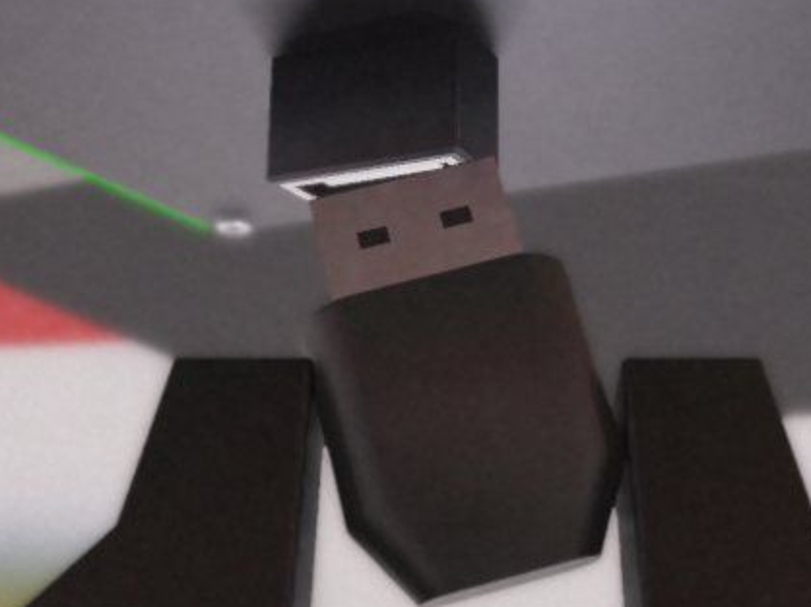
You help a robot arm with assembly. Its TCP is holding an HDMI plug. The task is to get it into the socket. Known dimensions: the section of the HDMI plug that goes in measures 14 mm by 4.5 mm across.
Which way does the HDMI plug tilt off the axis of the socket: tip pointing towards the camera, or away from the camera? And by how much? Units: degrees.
Away, 8°
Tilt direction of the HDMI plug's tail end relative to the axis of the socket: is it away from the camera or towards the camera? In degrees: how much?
Towards, 8°
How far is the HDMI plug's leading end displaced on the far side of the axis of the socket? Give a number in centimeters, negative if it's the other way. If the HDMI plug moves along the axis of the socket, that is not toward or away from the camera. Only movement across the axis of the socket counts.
-1.23
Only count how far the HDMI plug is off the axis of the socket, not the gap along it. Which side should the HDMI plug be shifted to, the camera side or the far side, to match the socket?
The far side, 12.3 mm.
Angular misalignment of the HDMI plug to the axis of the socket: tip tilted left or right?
Left
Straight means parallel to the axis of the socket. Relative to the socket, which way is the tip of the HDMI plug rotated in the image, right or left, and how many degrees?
Left, 15 degrees
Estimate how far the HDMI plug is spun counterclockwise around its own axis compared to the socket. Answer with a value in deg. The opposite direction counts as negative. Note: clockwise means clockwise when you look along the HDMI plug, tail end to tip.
-25
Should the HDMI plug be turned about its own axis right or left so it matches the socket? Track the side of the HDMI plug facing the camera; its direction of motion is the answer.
Left
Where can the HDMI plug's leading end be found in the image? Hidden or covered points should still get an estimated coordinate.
(402, 188)
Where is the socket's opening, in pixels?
(382, 183)
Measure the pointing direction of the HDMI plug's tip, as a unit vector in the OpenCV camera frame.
[-0.26, -0.90, 0.34]
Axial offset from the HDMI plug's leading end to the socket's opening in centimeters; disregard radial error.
0.47 cm
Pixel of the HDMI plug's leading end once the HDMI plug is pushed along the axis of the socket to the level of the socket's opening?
(403, 130)
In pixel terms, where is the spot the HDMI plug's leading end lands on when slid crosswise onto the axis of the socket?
(381, 235)
